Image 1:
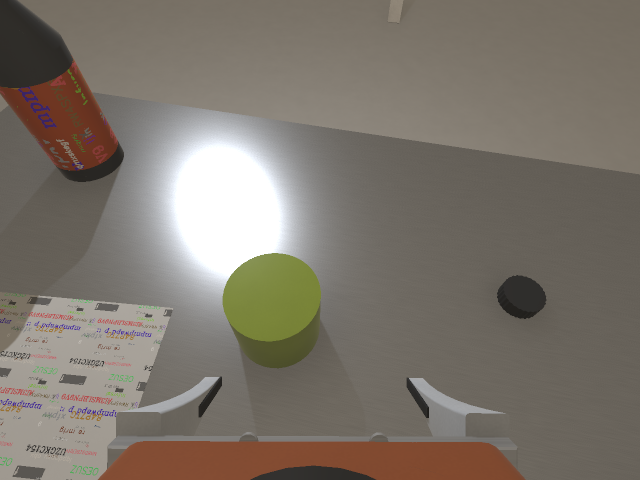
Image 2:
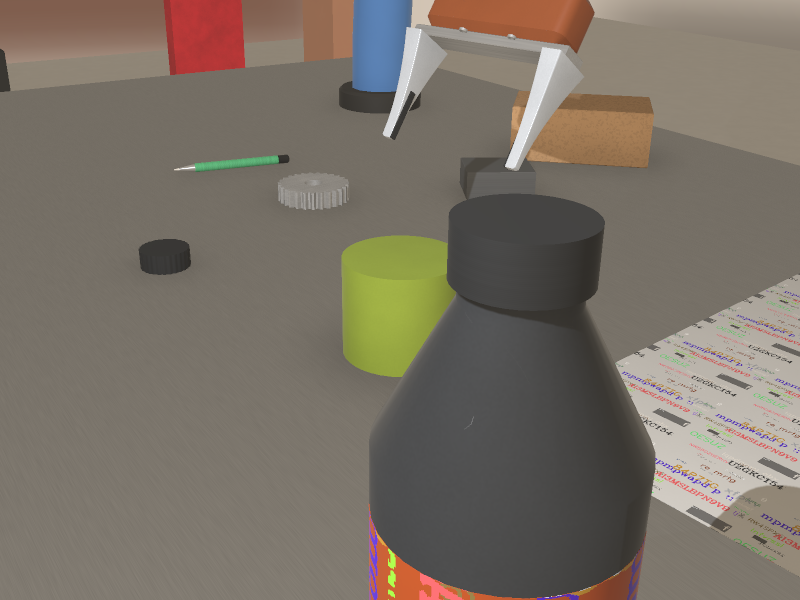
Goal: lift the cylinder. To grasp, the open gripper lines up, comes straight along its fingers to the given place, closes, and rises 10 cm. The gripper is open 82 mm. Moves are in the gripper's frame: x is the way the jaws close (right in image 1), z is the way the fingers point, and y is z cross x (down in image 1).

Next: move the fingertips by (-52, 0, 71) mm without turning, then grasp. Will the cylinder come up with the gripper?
No

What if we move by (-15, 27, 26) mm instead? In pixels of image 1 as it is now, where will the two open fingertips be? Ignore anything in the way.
(205, 414) and (365, 414)

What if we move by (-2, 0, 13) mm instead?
(224, 371) and (394, 371)

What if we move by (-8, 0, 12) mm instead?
(211, 371) and (382, 372)
